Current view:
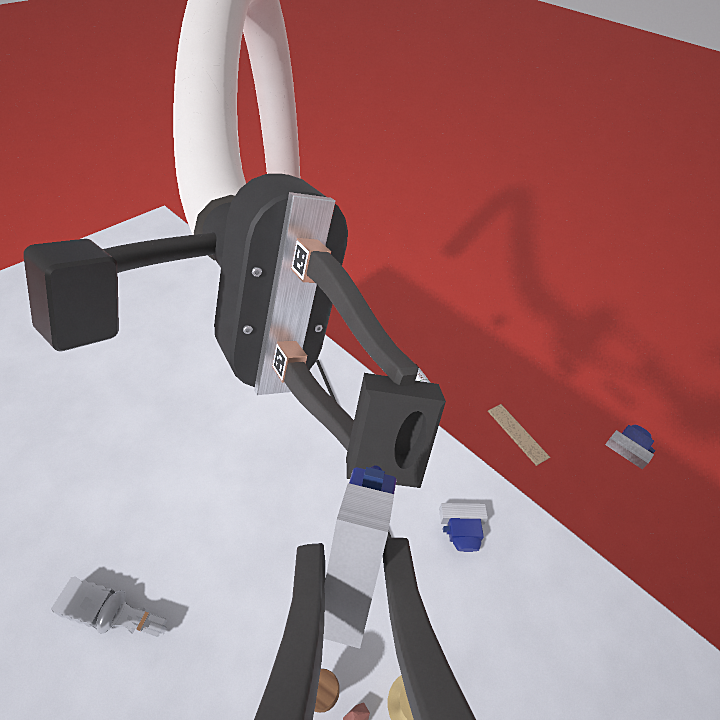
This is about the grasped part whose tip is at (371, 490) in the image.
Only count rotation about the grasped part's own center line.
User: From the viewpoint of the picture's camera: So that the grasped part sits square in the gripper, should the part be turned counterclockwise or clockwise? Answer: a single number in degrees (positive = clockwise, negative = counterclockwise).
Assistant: -13
